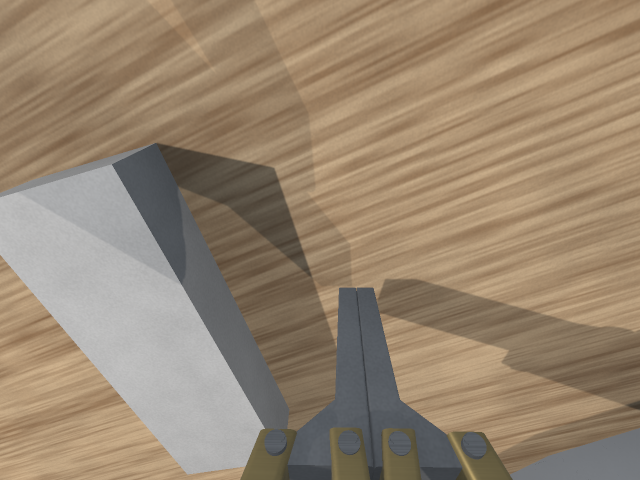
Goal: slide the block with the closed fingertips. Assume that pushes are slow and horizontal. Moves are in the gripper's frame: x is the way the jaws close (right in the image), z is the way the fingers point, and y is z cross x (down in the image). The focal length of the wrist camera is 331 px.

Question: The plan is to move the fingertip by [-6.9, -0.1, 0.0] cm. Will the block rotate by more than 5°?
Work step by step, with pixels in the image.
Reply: The push goes from [355, 304] to [153, 300].
In the image, it goes mostly left.
The center of mass is at [174, 339].
The push's line passes above the center of mass.
Pushing left, above the center of mass, turns it counterclockwise.
Answer: Yes
